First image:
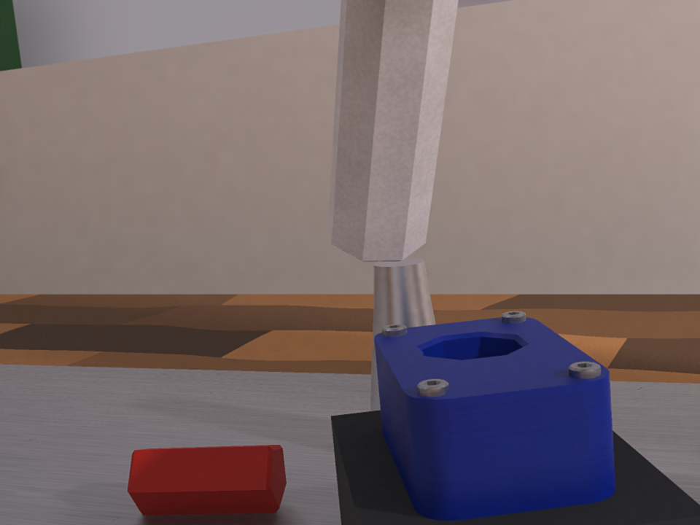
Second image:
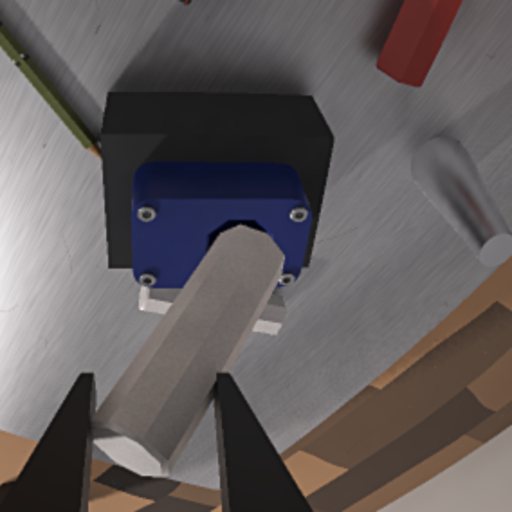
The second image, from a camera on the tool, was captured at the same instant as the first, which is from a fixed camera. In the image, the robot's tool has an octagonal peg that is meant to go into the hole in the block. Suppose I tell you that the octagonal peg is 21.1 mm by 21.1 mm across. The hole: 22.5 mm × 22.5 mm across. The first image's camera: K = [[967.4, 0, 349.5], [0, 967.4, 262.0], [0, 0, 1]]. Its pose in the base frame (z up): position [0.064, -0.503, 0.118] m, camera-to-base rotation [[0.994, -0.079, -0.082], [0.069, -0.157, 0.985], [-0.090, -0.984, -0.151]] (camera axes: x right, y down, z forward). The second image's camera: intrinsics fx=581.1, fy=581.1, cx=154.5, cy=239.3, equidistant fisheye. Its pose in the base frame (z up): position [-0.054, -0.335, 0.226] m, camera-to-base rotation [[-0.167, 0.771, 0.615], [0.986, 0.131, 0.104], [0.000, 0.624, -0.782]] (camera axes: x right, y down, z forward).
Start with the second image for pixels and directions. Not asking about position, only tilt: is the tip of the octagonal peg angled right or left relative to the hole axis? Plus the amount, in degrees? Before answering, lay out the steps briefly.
Tip at (252, 252)
50 mm back along its center line: (176, 375)
If it were straight, that would be at (277, 382)
The difference has a component of 99.2 px left
At about 4.0 px/mm, that's 99.2 / 4.0 = 24.8 mm
Its rear end leans asin(24.8 / 50) = 30° that way, so its tip points right
So: 30 degrees right
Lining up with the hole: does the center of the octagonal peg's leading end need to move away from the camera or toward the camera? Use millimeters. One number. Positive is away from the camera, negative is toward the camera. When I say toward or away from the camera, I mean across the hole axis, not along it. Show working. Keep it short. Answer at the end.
The second image: tip at (252, 252), hole at (239, 246)
The first image: tip at (375, 236), hole at (472, 345)
Let g be the gap along the axis, d the offset away from the second image's camera, and s the offset to the right in the second image
s ≈ 4.0 mm
In the second image it looks 2.5 mm out along the axis: 0.64 g + 0.77 d - 0.01 s = 2.5
In the first image it looks 25.7 mm out along the axis: 0.97 g + 0.11 d + 0.22 s = 25.7
Solving: g = 27.8 mm, d = -19.8 mm
So: 19.8
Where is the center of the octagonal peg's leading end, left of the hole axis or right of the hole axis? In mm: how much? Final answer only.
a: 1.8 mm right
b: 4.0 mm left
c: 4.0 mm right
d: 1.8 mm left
c
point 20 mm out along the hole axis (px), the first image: (465, 260)
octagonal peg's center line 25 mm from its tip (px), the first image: (385, 140)
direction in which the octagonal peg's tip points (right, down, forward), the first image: [-0.06, 0.79, 0.60]
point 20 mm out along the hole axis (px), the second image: (245, 283)
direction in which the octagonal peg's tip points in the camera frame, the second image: [0.49, -0.61, 0.62]
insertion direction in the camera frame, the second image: [0.00, -0.62, 0.78]
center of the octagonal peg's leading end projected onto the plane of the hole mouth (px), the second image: (241, 200)
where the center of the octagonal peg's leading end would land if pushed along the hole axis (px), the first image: (386, 355)
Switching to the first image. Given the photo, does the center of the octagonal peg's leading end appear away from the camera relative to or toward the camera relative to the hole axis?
toward
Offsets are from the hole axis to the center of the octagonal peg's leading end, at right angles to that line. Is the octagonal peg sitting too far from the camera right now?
No
